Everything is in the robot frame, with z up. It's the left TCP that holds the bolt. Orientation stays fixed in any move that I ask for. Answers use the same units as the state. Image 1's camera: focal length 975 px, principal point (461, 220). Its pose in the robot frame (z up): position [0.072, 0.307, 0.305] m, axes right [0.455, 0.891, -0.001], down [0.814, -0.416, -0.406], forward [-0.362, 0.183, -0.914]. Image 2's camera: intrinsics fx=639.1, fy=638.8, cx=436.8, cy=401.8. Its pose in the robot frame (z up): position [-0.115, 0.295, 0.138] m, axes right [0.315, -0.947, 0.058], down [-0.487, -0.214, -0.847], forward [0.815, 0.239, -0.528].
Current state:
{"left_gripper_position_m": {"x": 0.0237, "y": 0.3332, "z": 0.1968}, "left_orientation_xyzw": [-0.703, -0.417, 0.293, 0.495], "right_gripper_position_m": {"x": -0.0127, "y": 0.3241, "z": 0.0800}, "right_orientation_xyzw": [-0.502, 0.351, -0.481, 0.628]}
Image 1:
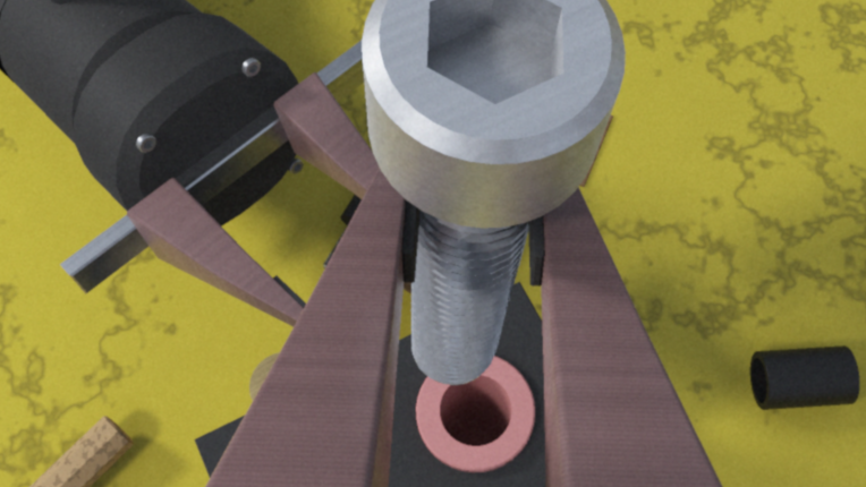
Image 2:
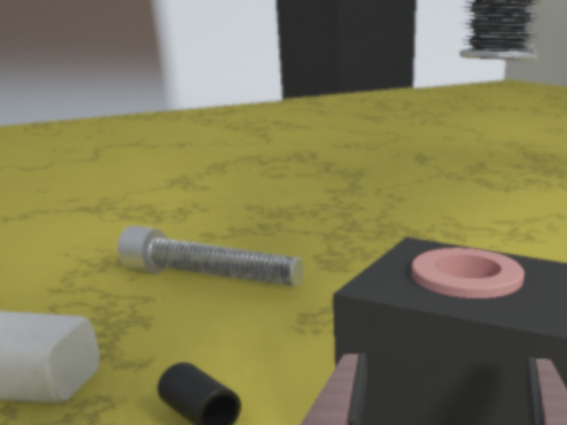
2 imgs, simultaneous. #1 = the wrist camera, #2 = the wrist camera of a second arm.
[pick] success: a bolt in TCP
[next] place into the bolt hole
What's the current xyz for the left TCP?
{"x": 0.0237, "y": 0.3332, "z": 0.1968}
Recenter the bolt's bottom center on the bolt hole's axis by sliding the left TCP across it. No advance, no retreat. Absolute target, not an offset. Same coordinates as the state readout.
{"x": 0.0275, "y": 0.3365, "z": 0.1968}
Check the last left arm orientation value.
[-0.703, -0.417, 0.293, 0.495]
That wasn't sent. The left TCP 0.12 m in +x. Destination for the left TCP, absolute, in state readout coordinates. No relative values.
{"x": 0.1437, "y": 0.3332, "z": 0.1968}
